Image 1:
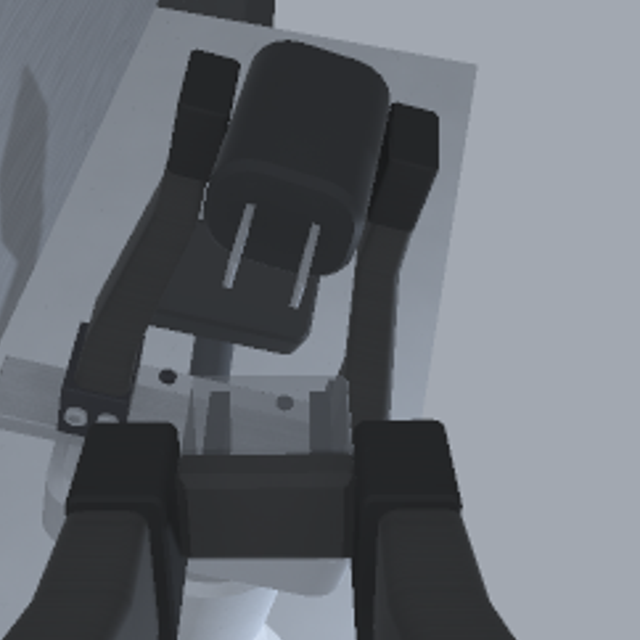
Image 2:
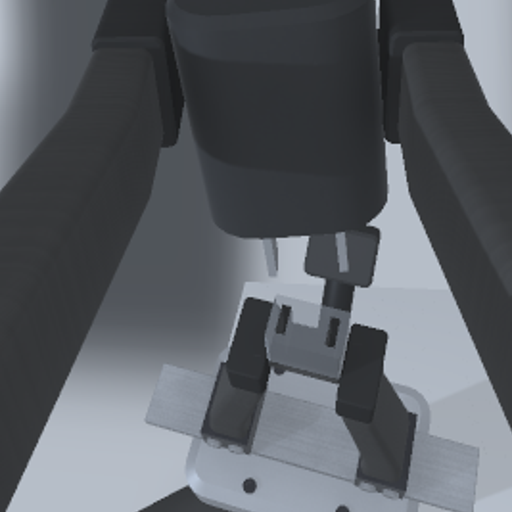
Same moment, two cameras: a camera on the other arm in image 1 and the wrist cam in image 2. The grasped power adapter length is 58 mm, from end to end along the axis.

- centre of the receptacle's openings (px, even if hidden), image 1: (270, 416)
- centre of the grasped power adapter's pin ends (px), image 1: (263, 286)
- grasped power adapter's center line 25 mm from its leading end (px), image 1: (288, 197)
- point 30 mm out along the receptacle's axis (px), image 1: (274, 318)
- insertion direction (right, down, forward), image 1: [-0.01, 0.57, -0.82]
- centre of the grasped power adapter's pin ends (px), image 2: (308, 262)
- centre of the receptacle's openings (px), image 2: (307, 325)
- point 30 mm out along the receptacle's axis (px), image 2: (306, 280)
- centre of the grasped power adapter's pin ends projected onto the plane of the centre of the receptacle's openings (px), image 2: (310, 361)
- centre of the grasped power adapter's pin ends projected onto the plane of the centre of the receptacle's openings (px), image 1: (252, 470)
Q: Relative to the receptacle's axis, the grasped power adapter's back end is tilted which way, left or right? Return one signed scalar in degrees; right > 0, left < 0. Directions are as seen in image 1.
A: 9.0
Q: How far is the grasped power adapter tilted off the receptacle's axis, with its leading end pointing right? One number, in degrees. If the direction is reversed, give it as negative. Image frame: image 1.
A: -9.0
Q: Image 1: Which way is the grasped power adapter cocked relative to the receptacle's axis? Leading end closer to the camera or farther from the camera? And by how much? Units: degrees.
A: 20.6° farther
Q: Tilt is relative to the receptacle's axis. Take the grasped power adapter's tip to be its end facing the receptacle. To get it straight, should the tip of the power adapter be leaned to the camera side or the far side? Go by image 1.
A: Lean it 20.6° to the camera side.
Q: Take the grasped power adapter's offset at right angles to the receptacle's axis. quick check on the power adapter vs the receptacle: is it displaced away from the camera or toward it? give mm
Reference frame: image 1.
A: away from the camera, 8 mm
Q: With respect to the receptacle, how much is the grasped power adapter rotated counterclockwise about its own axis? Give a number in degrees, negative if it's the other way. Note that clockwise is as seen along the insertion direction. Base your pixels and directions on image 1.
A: 15.5
